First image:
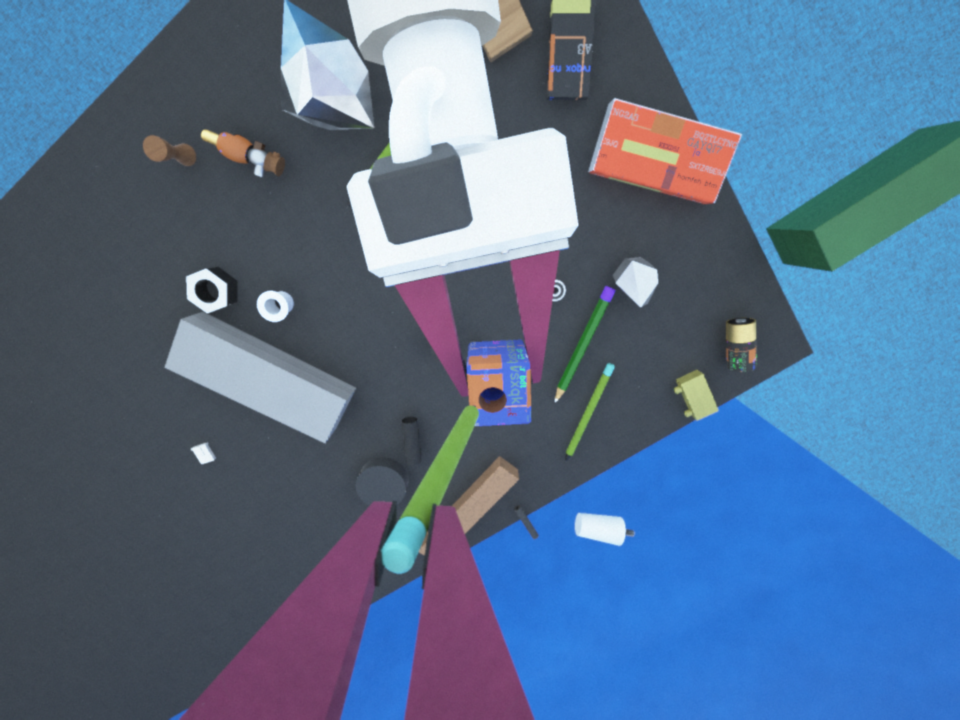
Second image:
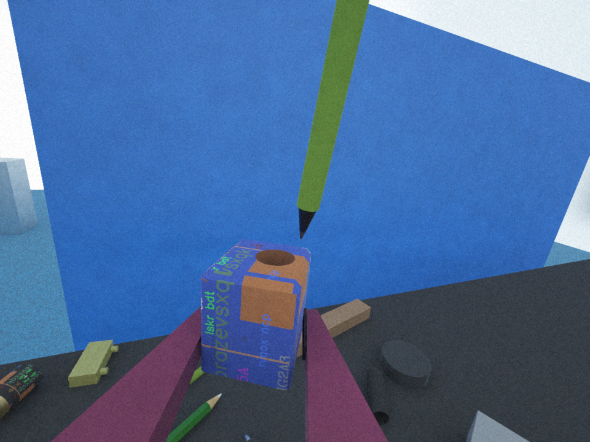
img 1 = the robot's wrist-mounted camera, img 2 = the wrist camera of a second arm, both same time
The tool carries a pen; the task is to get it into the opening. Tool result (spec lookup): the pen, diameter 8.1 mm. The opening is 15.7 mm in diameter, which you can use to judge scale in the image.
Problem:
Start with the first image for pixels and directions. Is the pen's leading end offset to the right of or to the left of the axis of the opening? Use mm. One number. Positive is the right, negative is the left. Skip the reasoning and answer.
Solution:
-10

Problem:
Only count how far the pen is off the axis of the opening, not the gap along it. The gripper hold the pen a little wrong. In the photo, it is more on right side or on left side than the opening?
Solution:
Left side

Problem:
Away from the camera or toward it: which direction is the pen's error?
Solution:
Toward the camera.

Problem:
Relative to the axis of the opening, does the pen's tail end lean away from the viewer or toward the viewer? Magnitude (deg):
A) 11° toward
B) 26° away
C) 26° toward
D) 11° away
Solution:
A

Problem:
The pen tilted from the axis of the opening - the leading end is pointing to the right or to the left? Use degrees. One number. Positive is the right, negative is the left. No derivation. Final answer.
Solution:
7
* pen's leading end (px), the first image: [474, 405]
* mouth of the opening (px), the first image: [492, 400]
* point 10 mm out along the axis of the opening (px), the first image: [493, 408]
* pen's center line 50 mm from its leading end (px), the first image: [457, 439]
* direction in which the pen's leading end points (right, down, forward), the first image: [0.14, -0.17, 0.98]
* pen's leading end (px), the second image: [300, 238]
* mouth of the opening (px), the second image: [275, 257]
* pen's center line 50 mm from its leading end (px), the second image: [333, 90]
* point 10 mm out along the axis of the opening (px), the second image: [277, 232]
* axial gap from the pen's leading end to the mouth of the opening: 10 mm
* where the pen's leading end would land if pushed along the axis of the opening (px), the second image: [298, 262]
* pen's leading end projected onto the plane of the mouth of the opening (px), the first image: [475, 397]

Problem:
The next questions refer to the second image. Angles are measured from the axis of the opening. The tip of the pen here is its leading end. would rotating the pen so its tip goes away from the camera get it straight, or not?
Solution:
no
